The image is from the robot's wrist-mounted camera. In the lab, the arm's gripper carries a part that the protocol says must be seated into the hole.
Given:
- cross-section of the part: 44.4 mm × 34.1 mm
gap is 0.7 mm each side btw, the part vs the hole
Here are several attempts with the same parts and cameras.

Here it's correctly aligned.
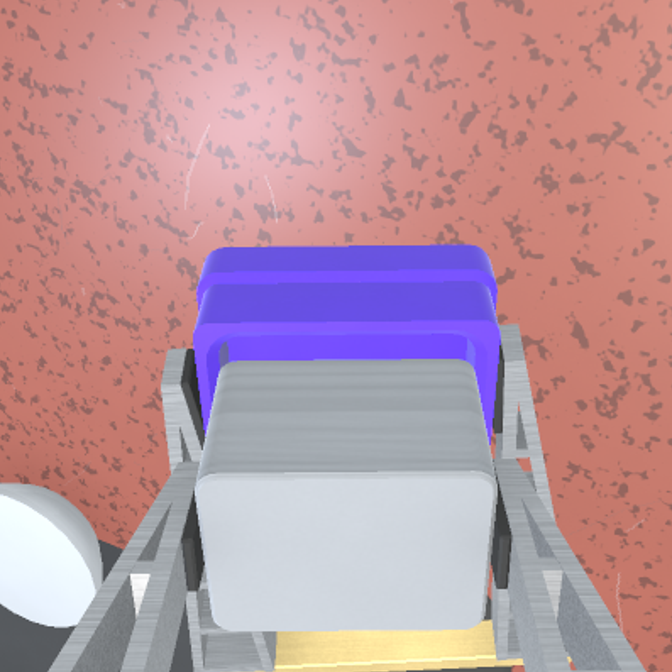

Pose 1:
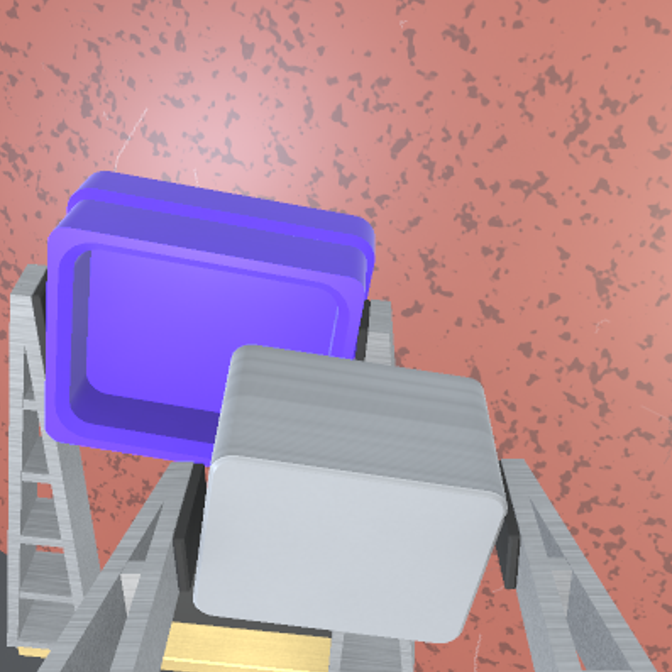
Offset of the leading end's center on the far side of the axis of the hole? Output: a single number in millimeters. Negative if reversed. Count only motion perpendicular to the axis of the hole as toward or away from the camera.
+7.3
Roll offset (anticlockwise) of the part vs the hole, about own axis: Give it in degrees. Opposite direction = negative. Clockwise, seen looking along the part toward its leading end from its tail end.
0
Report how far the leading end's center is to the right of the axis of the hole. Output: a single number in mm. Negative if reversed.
+28.4
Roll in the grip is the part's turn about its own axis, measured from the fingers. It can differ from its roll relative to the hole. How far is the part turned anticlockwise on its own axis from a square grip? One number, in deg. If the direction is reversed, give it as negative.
-11
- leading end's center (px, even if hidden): (345, 435)
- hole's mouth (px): (197, 364)
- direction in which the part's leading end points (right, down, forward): [0.00, -0.56, 0.83]

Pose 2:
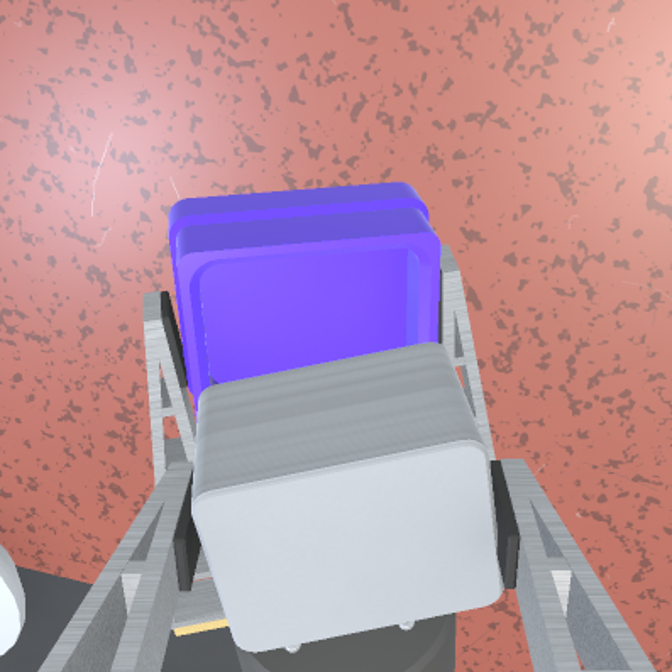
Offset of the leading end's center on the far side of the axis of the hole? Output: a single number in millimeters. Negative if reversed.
+2.3
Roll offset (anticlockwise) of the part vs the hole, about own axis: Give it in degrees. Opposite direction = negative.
+9
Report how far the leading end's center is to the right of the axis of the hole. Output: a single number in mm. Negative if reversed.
-1.5
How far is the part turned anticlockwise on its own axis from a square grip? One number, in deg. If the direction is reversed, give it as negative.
+9
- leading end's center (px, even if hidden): (337, 440)
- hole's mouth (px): (315, 336)
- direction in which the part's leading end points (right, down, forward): [-0.11, -0.51, 0.86]

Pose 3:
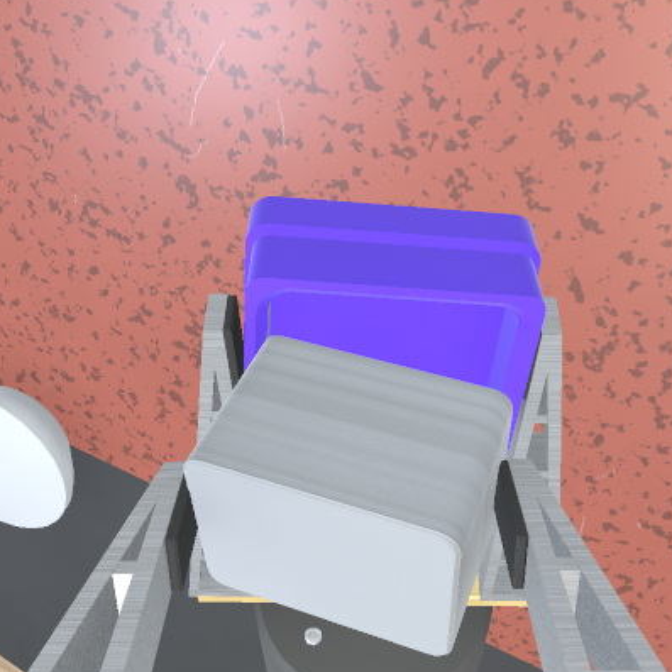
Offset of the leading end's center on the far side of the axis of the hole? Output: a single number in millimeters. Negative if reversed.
-0.4
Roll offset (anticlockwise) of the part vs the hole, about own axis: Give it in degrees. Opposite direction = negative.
+6
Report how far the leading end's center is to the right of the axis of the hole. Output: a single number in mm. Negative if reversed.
-0.4
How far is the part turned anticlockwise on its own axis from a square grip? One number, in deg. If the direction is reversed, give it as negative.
+1
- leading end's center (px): (385, 427)
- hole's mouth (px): (385, 381)
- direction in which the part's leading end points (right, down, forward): [0.36, -0.66, 0.65]

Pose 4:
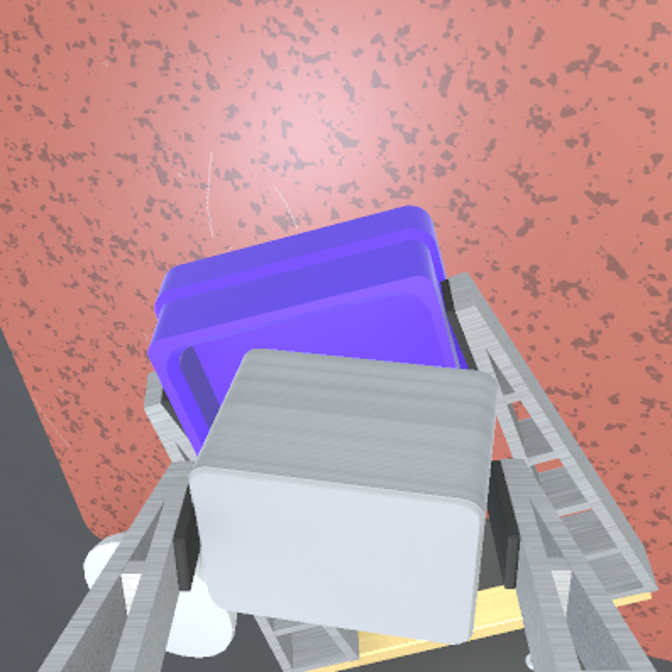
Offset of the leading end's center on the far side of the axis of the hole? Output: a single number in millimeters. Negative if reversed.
-0.7
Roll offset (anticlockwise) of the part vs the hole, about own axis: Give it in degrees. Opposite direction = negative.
-15
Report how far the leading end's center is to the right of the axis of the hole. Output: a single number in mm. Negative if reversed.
+9.4
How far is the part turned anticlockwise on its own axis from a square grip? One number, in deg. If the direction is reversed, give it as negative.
0
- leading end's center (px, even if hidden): (369, 431)
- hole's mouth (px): (318, 404)
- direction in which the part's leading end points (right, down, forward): [0.19, -0.61, 0.77]

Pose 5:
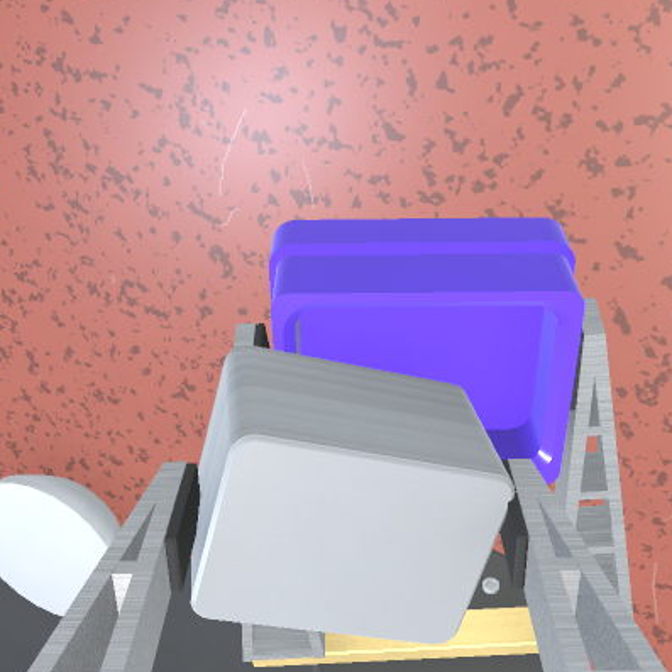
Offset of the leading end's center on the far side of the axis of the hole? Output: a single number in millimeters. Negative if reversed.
+6.8
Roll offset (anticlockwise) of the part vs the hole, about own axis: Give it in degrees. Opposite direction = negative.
-17
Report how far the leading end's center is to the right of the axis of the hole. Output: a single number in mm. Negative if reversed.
-17.6
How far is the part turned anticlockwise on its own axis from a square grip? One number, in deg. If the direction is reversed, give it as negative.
-16
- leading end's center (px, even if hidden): (329, 445)
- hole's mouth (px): (424, 396)
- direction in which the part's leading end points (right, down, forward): [-0.14, -0.45, 0.88]

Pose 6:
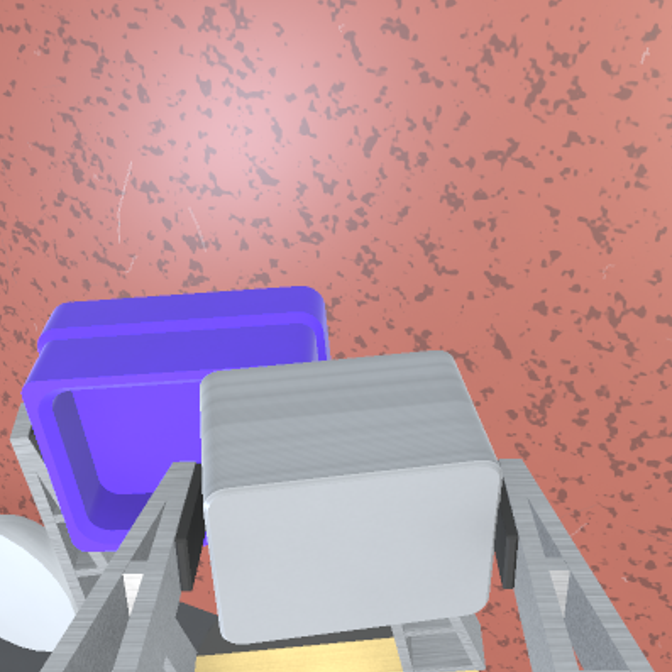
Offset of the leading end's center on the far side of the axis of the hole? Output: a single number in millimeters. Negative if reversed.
-15.9
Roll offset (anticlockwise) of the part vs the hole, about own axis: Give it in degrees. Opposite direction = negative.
-4
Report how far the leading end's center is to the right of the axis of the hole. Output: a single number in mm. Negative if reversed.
+26.2
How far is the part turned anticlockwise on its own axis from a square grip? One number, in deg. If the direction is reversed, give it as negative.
0
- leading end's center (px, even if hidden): (330, 435)
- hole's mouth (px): (184, 465)
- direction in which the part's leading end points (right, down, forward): [-0.15, -0.57, 0.81]

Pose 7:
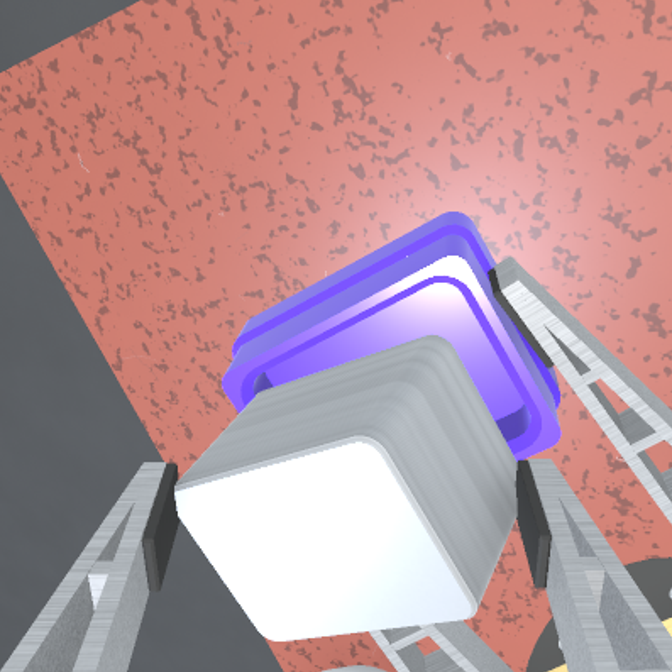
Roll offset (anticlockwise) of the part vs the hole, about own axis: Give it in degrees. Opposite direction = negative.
-1
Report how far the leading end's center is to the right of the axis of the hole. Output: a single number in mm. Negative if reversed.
+0.3
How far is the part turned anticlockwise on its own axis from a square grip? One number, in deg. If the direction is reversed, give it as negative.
+31
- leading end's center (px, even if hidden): (386, 441)
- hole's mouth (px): (389, 409)
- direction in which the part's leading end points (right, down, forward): [0.40, -0.50, 0.76]
